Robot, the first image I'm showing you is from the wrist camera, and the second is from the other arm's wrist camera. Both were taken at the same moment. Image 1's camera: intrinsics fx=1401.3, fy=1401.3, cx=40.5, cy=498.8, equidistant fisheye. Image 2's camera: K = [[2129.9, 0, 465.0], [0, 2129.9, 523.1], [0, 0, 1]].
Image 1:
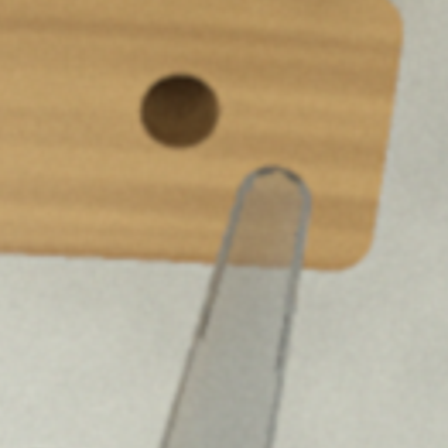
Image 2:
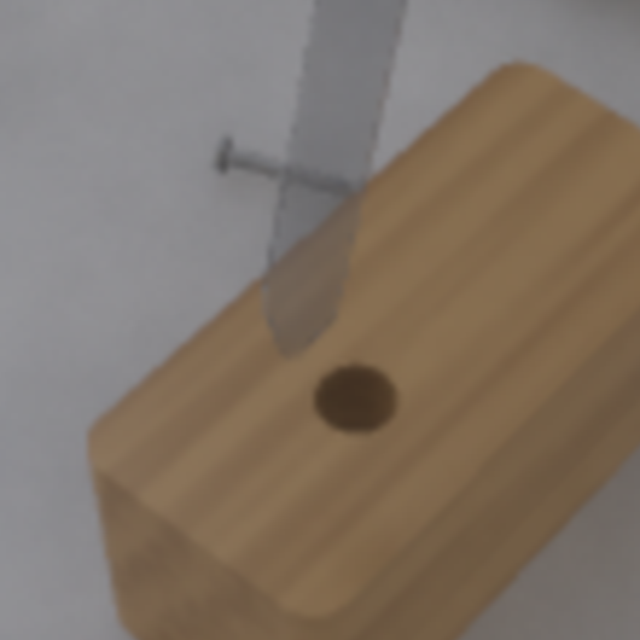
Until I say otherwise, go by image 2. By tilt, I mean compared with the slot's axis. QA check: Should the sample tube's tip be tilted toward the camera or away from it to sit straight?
The tip should be tilted 7° away from the camera.

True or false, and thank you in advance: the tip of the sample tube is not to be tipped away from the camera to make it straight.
False

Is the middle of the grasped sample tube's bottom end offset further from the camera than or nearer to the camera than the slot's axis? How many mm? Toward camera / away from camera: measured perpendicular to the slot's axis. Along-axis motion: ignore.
Nearer, 7.0 mm

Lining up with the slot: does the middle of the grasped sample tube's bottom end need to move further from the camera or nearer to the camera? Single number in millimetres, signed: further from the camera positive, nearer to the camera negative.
7.0

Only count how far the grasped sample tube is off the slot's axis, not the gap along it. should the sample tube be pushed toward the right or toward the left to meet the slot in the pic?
toward the right

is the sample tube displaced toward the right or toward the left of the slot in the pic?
toward the left
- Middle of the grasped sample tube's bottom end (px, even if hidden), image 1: (278, 179)
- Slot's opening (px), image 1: (179, 111)
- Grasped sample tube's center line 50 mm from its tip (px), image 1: (234, 373)
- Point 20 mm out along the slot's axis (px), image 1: (191, 169)
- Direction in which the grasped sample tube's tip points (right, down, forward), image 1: [0.22, -0.53, 0.82]
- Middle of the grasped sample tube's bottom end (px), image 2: (289, 352)
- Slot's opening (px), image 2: (356, 398)
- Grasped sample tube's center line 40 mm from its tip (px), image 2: (347, 68)
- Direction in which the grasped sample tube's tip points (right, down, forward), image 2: [-0.20, 0.63, 0.75]
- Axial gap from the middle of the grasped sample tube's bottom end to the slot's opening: 18.8 mm
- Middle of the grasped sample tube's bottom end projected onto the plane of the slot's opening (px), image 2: (293, 447)
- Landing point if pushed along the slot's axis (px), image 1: (259, 124)

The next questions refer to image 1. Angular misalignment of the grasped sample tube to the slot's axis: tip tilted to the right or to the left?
Right

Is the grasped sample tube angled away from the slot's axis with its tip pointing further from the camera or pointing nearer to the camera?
Further

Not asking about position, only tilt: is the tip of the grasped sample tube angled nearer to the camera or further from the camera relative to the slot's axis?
Further
